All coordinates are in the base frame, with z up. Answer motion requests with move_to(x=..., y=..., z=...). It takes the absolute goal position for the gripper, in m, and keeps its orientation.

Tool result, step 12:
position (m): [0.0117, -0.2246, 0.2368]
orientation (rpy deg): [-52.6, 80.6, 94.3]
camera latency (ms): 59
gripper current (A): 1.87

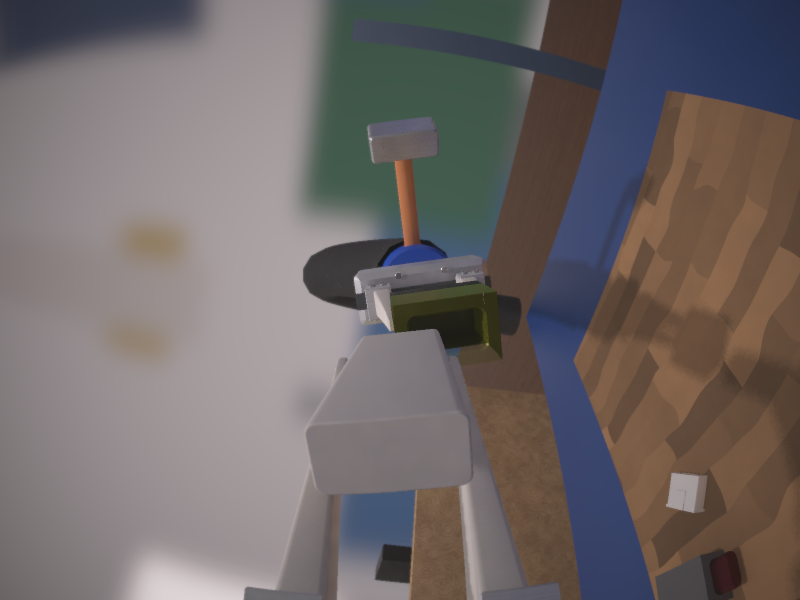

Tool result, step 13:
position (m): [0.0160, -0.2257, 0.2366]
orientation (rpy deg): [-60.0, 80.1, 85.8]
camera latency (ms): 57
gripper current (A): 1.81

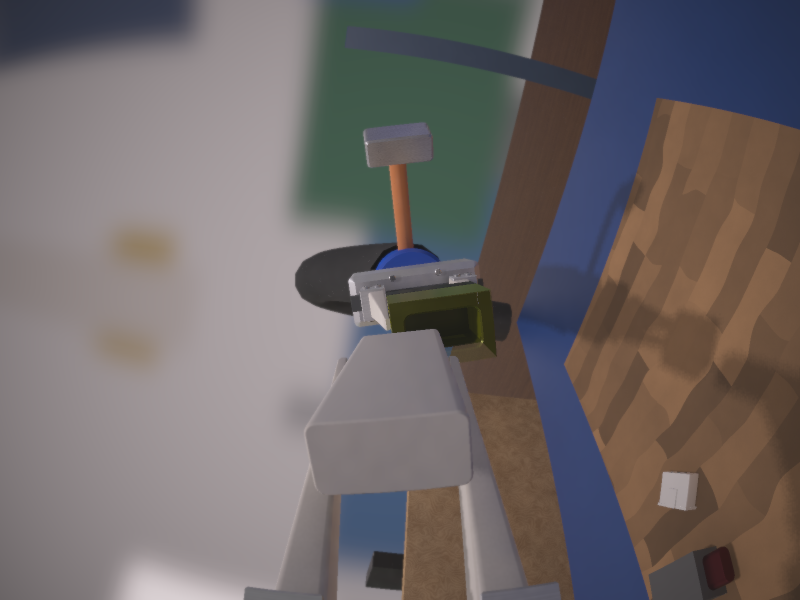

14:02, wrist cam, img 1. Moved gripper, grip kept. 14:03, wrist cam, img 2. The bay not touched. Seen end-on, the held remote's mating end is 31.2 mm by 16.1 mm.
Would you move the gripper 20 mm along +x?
move_to(x=0.0360, y=-0.2257, z=0.2366)
